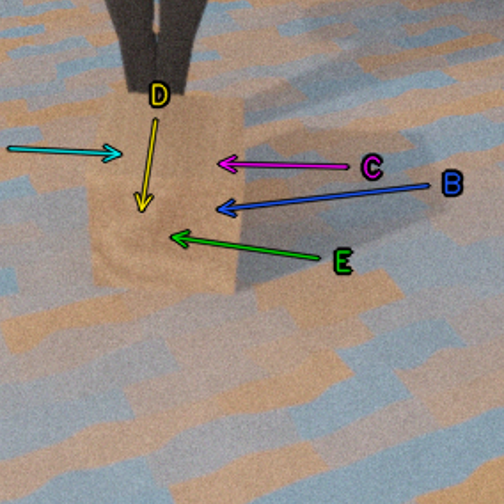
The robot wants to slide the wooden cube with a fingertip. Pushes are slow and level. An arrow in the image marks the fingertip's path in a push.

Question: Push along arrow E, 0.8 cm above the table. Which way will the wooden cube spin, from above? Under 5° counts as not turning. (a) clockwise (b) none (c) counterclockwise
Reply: a

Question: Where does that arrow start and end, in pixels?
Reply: From [318, 258] to [173, 237]
